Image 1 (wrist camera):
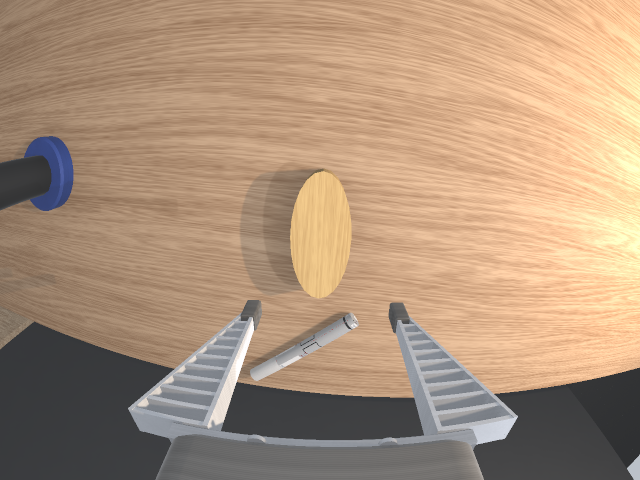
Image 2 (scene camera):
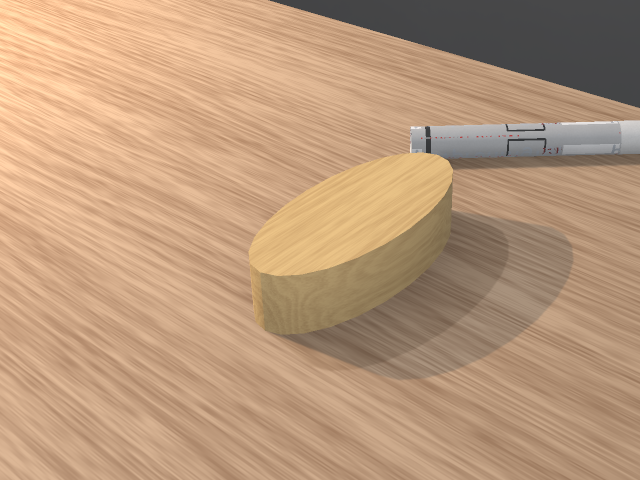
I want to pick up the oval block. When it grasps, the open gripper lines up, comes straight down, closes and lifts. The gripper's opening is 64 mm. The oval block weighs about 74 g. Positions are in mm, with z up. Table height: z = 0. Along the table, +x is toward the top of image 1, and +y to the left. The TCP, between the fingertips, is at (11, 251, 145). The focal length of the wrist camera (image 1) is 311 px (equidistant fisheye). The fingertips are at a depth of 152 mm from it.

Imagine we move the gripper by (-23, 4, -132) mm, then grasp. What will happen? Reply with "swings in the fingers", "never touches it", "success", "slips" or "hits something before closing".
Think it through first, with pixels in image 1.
Open fingertips: (287, 256) and (357, 257)
Their height above the table: 13 mm
Way in: clear.
The fingers overlap it by 14 mm from their tips.
Width at the pads: 48 mm
Once gripped, the pads press on it about 10° from head-on.
Weight: about 74 g
Center of mass: (321, 234), 22 mm horizontally from the middle of where it's gripped
The pads can hold that.
Answer: success
